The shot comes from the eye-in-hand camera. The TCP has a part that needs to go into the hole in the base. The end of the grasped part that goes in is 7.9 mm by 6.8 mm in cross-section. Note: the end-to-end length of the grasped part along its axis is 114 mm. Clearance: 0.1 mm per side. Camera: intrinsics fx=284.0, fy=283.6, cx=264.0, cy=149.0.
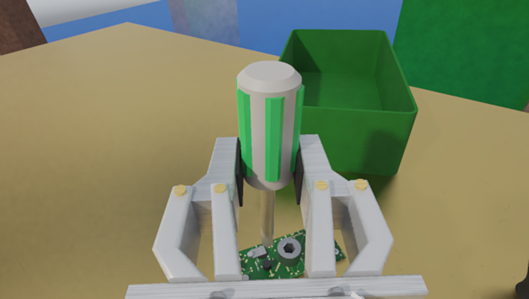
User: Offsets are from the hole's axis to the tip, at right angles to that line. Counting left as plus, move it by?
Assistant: -14 mm
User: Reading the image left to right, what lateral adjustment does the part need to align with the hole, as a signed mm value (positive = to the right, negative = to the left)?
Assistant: +14 mm
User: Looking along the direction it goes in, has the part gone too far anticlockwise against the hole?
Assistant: No
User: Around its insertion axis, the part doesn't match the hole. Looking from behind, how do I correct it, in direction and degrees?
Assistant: Counter-clockwise by 18°
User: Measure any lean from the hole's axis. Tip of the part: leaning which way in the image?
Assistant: Left
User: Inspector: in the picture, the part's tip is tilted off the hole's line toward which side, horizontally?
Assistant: Left
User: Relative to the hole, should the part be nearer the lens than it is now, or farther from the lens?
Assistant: Farther
